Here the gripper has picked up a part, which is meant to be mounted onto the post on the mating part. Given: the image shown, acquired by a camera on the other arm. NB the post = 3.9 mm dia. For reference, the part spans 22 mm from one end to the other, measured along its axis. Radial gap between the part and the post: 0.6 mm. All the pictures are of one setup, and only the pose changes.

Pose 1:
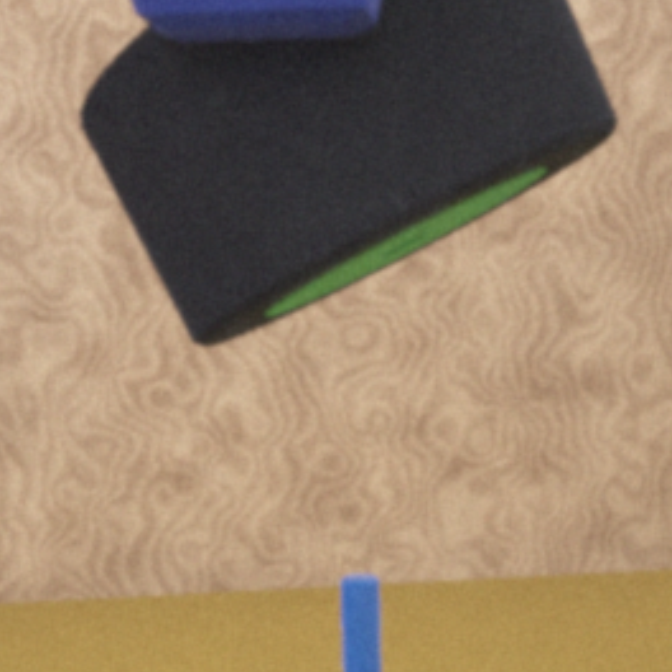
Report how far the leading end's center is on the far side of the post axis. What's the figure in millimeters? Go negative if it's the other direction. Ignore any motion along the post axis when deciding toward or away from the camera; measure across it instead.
2.4
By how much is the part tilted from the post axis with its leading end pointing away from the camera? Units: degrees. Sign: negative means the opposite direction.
-1.8
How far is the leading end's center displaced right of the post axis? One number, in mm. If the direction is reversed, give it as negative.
5.0
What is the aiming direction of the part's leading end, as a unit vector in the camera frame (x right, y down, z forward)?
[0.44, 0.87, 0.21]

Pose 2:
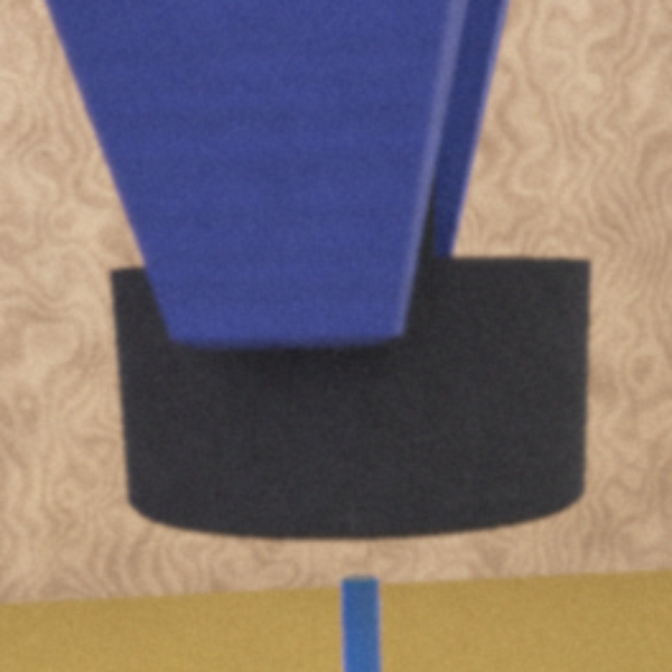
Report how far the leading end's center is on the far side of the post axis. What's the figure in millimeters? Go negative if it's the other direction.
0.0
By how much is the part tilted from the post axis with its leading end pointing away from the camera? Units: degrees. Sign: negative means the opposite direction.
0.0
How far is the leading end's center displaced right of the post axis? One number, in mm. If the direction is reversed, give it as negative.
0.0
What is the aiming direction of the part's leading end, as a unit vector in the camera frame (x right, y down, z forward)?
[0.02, 0.97, 0.26]
